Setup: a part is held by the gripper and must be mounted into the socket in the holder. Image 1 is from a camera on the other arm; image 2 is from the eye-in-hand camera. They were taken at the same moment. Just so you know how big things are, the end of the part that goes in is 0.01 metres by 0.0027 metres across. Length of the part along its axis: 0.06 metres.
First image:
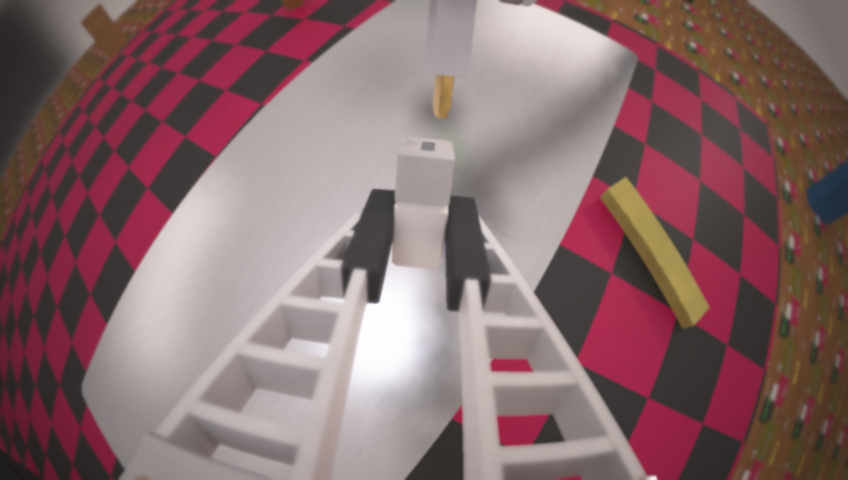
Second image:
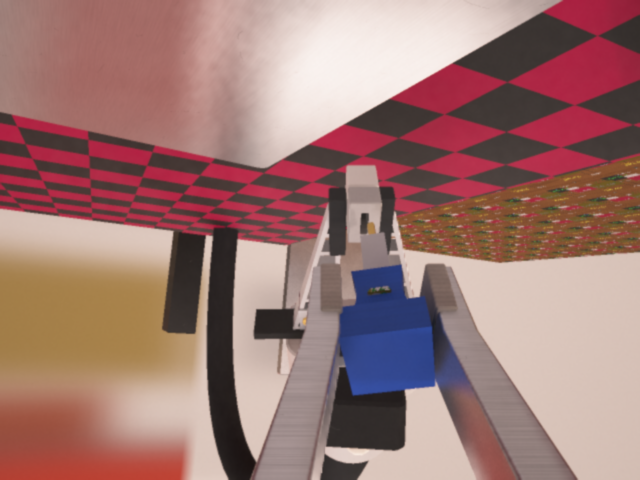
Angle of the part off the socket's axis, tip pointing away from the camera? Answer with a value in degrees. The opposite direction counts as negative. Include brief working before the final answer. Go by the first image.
If it were straight, the part would be seen about 84° from end-on
It's seen about 84° from end-on
Its back end leans 84 - 84 = 0°
Answer: 0

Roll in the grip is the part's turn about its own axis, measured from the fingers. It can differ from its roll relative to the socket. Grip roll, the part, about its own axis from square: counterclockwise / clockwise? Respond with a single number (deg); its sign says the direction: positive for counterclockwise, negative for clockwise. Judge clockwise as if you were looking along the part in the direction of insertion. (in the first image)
11

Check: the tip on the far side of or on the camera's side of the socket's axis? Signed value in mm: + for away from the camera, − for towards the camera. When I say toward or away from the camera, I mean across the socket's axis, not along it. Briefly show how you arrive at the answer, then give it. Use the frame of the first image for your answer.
The first image: tip at (440, 116), socket at (428, 145)
The second image: tip at (371, 229), socket at (364, 223)
Let g be the gap along the axis, d the offset away from the first image's camera, and s the offset to the right in the first image
s ≈ 2.1 mm
In the first image it looks 7.4 mm out along the axis: 0.98 g + 0.2 d = 7.4
In the second image it looks 2.4 mm out along the axis: 0.61 g - 0.78 d + 0.11 s = 2.4
Solving: g = 7.0 mm, d = 2.7 mm
Answer: 2.7

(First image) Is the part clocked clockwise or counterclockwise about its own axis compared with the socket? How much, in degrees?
counterclockwise, 11°

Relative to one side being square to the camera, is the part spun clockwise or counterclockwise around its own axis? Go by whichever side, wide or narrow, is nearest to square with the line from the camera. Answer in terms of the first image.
counterclockwise
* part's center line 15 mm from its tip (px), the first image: (446, 55)
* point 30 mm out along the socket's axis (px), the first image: (440, 19)
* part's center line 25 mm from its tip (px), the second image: (377, 276)
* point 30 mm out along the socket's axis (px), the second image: (370, 277)
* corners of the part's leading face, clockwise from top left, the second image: (368, 222), (373, 221), (375, 236), (370, 237)
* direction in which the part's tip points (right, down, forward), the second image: [0.00, -0.64, 0.77]
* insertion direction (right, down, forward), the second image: [0.00, -0.64, 0.77]
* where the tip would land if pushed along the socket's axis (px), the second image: (370, 218)
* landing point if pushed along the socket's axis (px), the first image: (437, 144)

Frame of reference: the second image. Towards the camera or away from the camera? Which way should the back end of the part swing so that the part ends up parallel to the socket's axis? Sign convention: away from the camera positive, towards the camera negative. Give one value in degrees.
0
